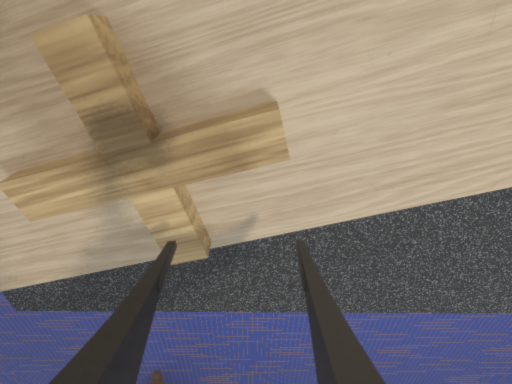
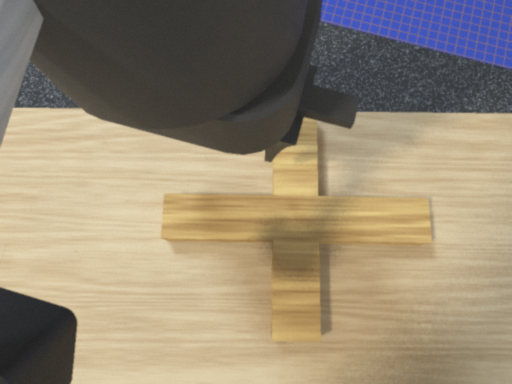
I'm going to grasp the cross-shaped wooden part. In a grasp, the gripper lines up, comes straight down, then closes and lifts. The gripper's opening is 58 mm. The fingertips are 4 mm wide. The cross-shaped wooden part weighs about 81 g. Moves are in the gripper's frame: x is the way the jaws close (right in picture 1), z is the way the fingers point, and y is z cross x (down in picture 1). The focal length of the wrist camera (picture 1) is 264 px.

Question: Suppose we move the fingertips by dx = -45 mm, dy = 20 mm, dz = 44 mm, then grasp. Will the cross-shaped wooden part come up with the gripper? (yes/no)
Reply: yes

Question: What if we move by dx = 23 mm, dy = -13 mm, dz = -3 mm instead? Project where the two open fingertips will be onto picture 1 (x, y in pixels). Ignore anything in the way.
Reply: [220, 227] and [349, 227]

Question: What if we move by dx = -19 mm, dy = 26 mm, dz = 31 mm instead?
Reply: [166, 241] and [257, 241]

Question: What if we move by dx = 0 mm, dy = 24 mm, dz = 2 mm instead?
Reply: [184, 274] and [291, 273]

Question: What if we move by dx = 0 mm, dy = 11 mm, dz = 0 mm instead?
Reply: [179, 259] and [293, 259]

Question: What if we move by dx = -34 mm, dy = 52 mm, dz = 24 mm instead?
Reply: [147, 277] and [233, 277]

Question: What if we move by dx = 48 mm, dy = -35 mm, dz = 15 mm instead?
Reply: [276, 164] and [400, 164]
